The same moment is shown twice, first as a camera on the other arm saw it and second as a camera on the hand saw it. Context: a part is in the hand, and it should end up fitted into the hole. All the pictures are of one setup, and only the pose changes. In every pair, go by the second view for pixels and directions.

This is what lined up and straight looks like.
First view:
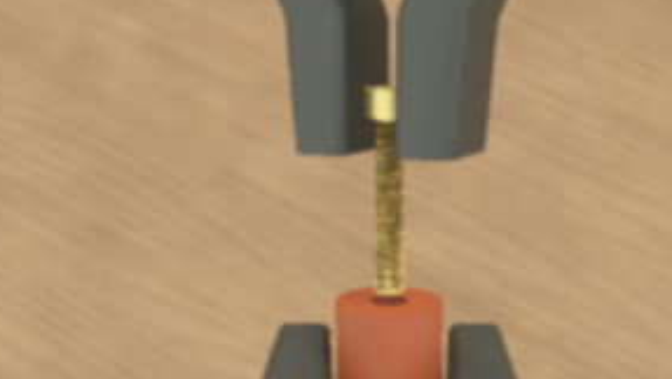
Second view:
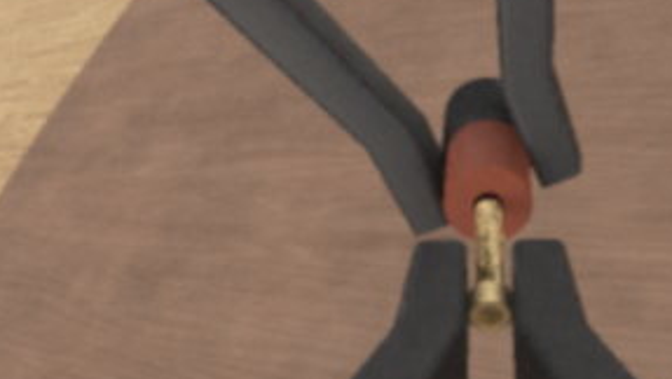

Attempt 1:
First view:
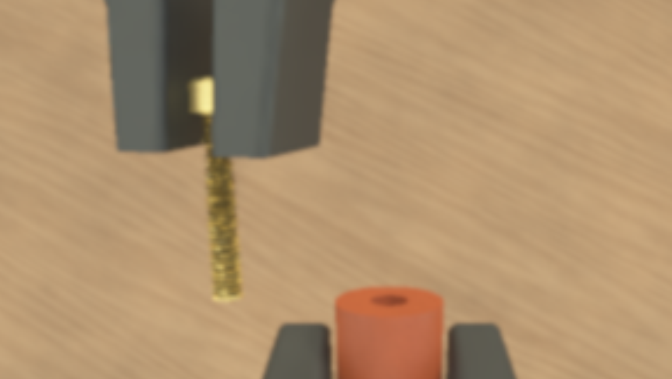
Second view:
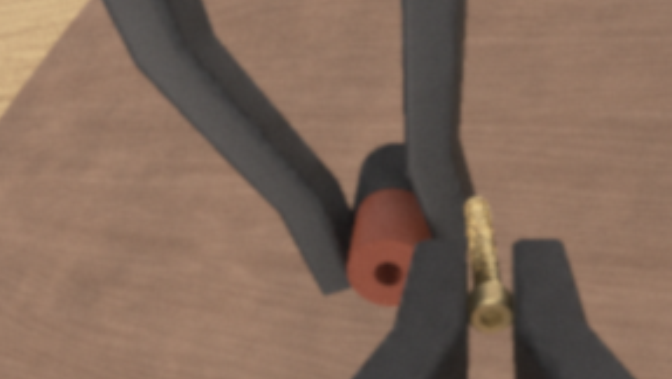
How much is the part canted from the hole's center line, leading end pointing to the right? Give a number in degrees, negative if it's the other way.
-3
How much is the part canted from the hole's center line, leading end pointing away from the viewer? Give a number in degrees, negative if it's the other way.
-2
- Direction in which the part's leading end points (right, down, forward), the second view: [-0.09, -0.54, 0.83]
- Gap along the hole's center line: 3.6 mm

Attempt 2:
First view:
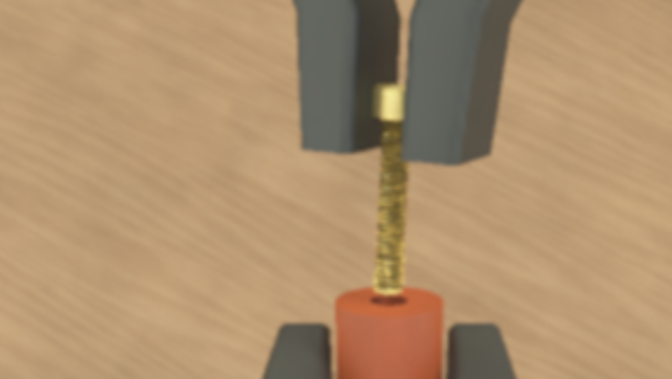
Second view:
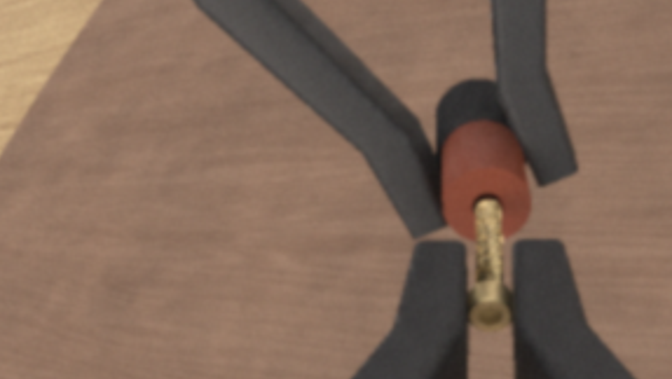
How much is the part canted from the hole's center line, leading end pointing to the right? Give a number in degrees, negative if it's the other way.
+3
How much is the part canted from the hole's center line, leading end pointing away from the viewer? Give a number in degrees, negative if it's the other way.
0
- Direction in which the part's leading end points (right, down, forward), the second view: [-0.02, -0.51, 0.86]
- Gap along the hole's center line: 1.9 mm

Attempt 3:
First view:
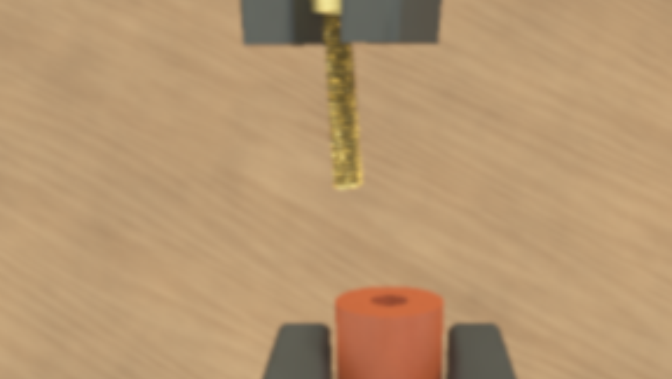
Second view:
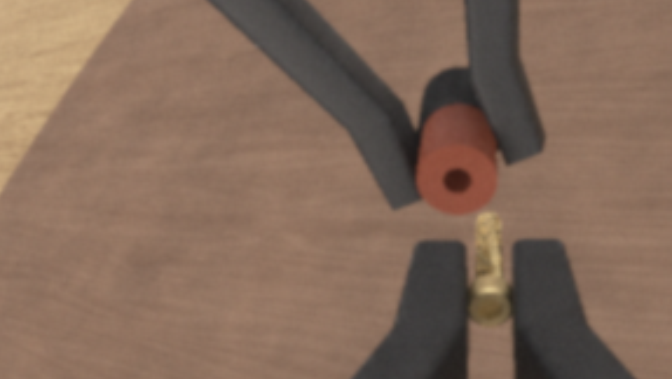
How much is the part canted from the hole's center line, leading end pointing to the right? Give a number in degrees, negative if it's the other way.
0
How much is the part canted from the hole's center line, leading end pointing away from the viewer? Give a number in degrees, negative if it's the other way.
+8
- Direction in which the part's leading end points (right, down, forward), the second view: [-0.02, -0.40, 0.92]
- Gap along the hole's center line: 18.9 mm

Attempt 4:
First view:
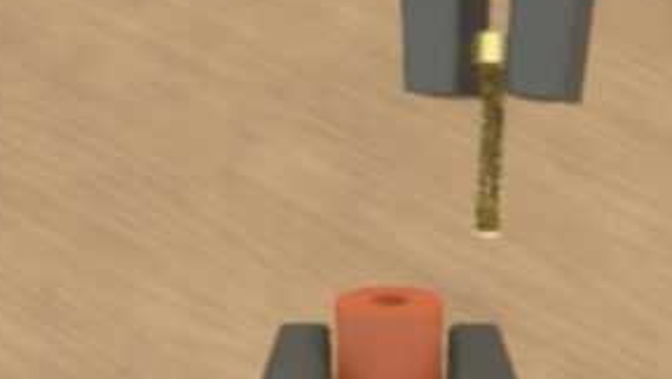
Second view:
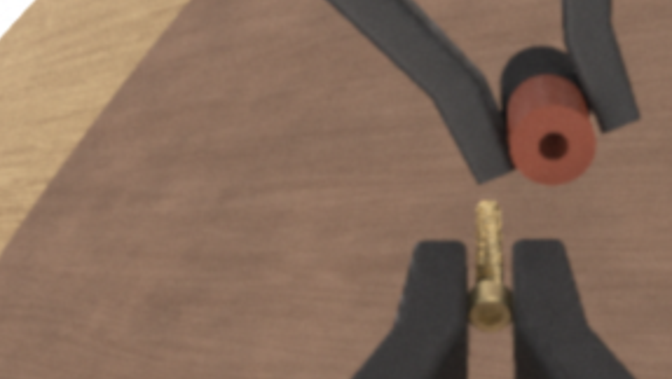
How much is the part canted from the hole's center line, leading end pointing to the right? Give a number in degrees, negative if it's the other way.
0
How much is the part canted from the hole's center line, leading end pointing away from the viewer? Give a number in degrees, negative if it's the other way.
-6
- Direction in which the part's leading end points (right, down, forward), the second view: [-0.02, -0.51, 0.86]
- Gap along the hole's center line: 10.5 mm
